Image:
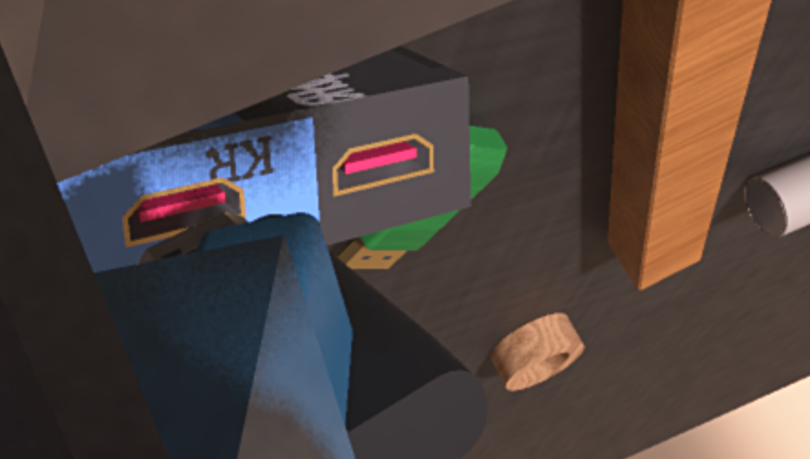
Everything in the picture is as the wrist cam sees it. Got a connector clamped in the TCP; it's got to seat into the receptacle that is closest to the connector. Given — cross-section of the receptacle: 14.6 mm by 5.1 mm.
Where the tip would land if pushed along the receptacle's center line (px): (165, 213)
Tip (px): (190, 244)
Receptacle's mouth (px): (185, 209)
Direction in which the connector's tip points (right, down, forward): [-0.52, -0.22, 0.83]

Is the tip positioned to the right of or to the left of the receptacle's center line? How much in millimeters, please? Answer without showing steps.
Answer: 2.6 mm left

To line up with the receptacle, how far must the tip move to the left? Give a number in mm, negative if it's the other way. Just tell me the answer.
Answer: -2.6
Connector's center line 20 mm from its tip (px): (257, 317)

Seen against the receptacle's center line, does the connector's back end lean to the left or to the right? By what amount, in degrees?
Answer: 2 deg right

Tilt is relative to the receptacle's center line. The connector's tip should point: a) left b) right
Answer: b

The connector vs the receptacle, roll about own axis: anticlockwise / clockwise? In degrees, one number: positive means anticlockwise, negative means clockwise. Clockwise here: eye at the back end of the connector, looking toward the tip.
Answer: 12
